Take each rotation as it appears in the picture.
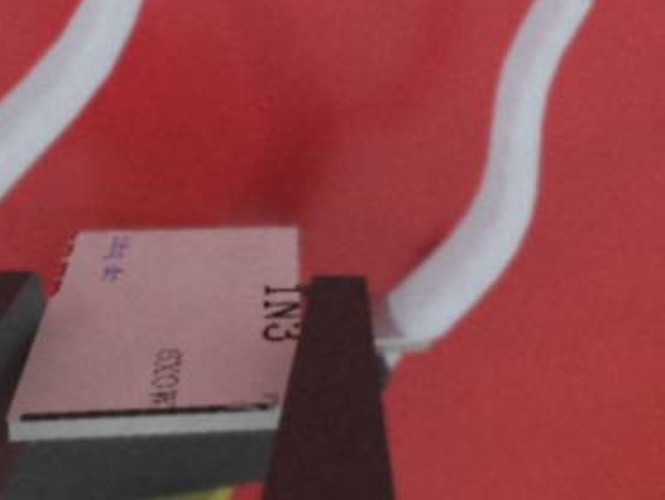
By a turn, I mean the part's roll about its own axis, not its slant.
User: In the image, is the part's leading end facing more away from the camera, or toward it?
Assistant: Away

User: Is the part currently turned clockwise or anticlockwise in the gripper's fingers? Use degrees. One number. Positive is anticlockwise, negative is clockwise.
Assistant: -2
